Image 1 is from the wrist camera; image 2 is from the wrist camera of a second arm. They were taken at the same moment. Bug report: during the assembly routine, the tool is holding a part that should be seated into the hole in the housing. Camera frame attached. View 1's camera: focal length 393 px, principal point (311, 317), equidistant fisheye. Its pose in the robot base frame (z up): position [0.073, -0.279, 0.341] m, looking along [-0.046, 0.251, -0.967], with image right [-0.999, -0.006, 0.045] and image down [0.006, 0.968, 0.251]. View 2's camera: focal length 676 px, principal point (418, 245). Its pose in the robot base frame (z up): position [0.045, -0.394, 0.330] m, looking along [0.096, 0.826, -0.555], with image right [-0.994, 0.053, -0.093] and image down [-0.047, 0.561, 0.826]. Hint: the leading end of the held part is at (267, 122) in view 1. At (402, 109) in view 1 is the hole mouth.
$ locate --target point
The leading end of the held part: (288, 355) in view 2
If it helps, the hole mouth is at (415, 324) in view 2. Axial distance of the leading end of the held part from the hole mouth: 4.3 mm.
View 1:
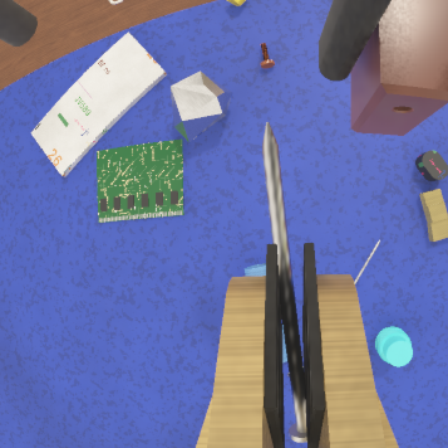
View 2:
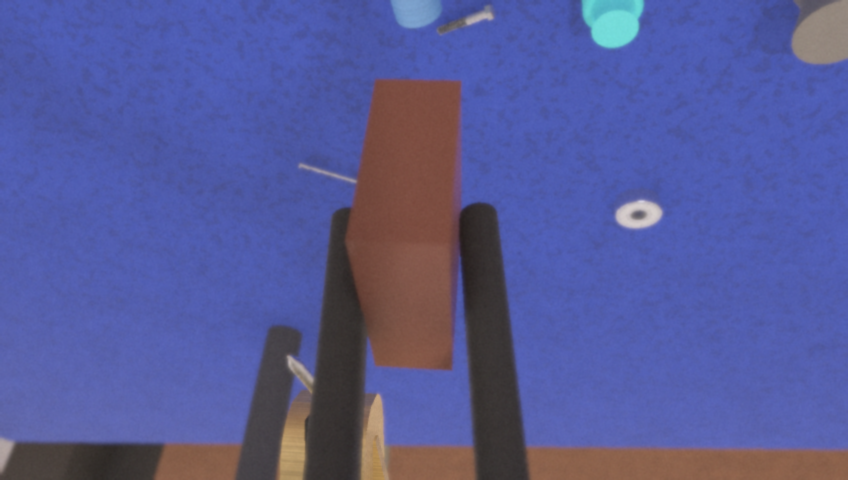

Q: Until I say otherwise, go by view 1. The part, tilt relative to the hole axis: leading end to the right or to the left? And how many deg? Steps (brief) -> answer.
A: Leading end at (267, 122)
50 mm back along its center line: (304, 433)
If it were straight, that would be at (272, 446)
The difference has a component of 29.4 px to the right
At about 5.91 px/mm, that's 29.4 / 5.91 = 5.0 mm
Its back end leans asin(5.0 / 50) = 6° that way, so its leading end points to the left
Answer: 6 degrees left
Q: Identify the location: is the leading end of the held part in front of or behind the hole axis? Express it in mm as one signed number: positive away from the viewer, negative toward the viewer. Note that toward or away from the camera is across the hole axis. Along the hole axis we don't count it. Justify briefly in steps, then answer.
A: View 1: leading end at (267, 122), hole at (402, 109)
View 2: leading end at (288, 355), hole at (415, 324)
Let g be the gap along the axis, d the offset away from view 1's camera, and s the offset to the right in view 1
s ≈ -20.2 mm
In view 1 it looks 1.0 mm out along the axis: 0.96 g + 0.29 d + 0.05 s = 1.0
In view 2 it looks 2.7 mm out along the axis: 0.49 g - 0.83 d + 0.27 s = 2.7
Solving: g = 4.3 mm, d = -7.3 mm
Answer: -7.3
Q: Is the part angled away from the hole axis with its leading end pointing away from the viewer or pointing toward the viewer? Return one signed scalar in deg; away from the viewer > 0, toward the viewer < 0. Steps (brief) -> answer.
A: Leading end at (267, 122)
50 mm back along its center line: (304, 433)
If it were straight, that would be at (272, 446)
The difference has a component of 12.4 px away from the viewer
At about 3.09 px/mm, that's 12.4 / 3.09 = 4.0 mm
Its back end leans asin(4.0 / 50) = 5° that way, so its leading end points toward the viewer
Answer: -5
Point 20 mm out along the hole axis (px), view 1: (402, 232)
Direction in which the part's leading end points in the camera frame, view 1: [-0.10, -0.95, -0.30]
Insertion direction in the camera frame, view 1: [0.00, -0.97, -0.23]
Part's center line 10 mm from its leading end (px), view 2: (306, 377)
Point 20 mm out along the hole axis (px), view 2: (421, 376)
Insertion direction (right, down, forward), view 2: [-0.05, -0.58, -0.81]
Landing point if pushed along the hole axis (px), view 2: (282, 343)
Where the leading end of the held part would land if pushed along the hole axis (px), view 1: (268, 94)
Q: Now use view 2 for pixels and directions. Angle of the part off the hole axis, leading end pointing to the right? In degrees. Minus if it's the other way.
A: -7
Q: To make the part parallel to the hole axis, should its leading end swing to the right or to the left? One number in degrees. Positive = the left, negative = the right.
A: -7
